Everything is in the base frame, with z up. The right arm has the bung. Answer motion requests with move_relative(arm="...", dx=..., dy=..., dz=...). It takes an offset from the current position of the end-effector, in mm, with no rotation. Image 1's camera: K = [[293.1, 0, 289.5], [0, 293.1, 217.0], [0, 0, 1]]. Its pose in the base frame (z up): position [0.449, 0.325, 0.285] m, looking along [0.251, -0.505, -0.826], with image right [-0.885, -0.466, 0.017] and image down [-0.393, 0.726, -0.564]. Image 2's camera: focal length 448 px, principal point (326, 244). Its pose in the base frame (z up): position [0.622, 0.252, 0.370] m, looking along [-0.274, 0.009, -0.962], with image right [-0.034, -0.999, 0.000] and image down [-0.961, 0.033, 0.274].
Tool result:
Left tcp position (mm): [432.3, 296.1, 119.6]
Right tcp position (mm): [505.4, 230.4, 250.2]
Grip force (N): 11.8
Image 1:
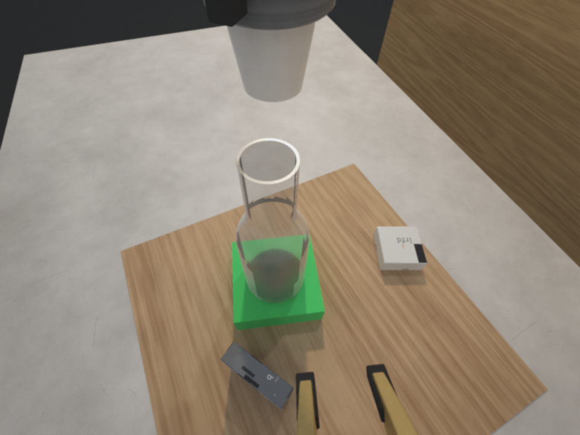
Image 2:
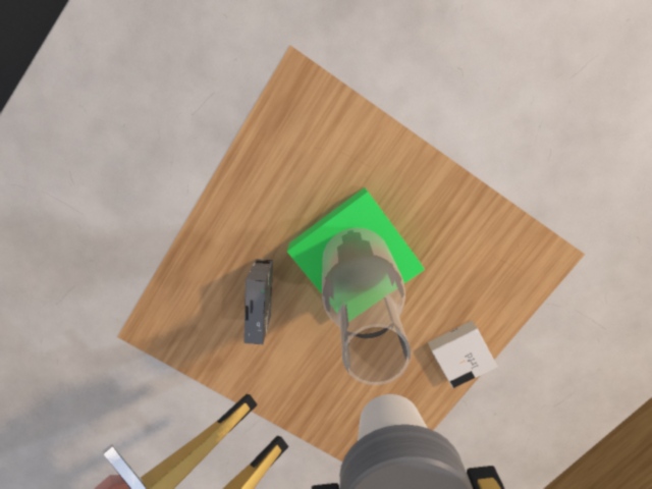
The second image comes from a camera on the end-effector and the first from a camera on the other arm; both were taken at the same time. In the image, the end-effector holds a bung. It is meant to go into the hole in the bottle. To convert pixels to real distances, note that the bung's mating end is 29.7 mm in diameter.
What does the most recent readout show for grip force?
11.8 N
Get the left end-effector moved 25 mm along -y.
move_relative(arm="left", dx=0.0, dy=-25.0, dz=0.0)
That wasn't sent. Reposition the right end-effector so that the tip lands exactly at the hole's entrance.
move_relative(arm="right", dx=4.3, dy=0.5, dz=-43.1)
